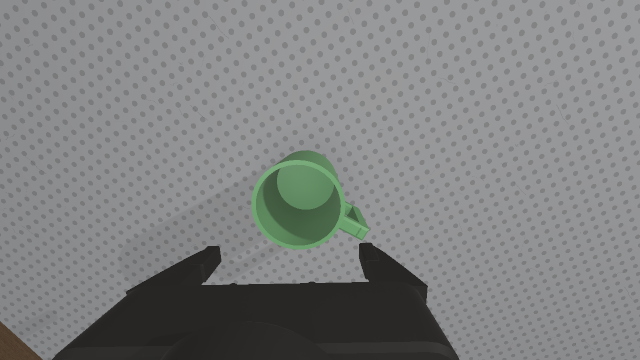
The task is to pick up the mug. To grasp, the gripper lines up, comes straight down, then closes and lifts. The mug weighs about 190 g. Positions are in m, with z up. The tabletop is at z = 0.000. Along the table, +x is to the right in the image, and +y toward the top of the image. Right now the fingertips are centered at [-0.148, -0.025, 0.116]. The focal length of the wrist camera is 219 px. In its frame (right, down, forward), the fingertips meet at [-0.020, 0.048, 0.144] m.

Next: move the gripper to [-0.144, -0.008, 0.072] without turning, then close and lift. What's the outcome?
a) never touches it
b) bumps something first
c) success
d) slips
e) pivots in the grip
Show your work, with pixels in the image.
Open fingertips: [246, 207] and [354, 205]
Their height above the table: 0.072 m
Way in: clear.
The fingers overlap it by 0.015 m from their tips.
Width at the pads: 0.070 m
Once gripped, the pads press on it head-on.
Weight: about 190 g
Center of mass: [308, 193], 0.008 m horizontally from the middle of where it's gripped
The pads can hold that.
Answer: c
